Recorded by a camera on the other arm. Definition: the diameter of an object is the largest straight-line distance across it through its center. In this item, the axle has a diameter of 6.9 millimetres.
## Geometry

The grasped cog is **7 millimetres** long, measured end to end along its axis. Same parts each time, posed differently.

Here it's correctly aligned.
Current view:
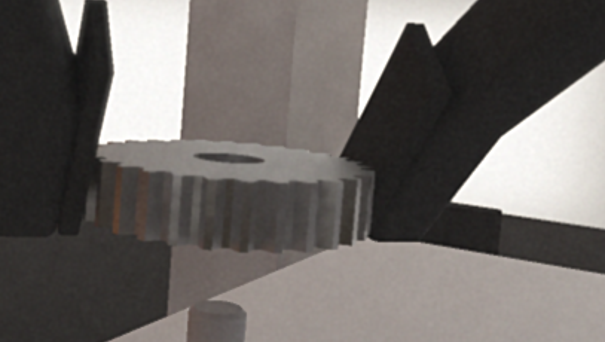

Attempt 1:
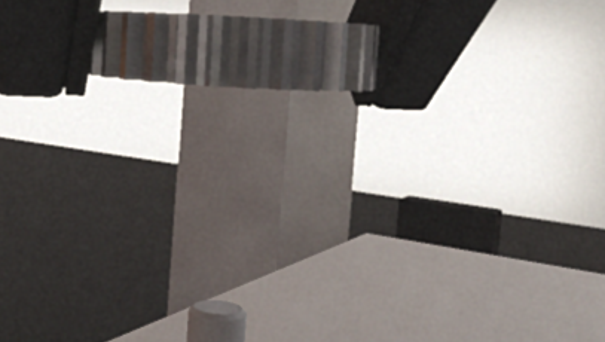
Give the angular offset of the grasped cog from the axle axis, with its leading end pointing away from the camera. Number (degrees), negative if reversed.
-1
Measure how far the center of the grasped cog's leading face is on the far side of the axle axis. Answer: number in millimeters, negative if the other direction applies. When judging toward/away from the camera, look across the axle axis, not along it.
2

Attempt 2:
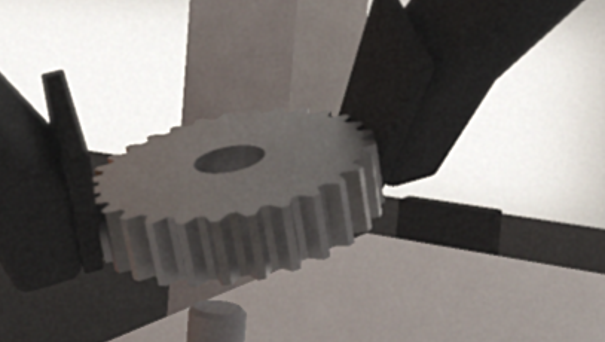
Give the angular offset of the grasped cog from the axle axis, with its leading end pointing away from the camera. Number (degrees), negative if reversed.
14
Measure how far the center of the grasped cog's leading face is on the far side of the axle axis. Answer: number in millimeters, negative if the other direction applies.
0

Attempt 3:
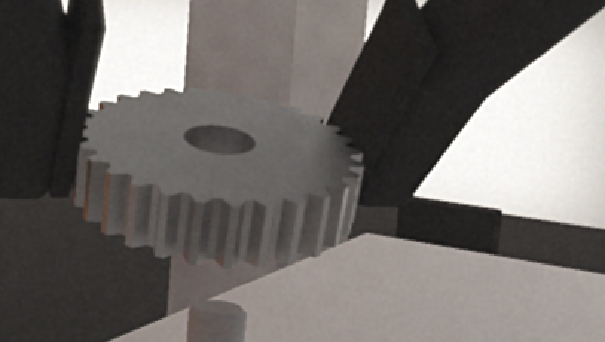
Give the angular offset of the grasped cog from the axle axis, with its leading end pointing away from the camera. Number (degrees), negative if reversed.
16
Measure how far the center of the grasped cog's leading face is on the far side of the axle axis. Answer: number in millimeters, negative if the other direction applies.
2
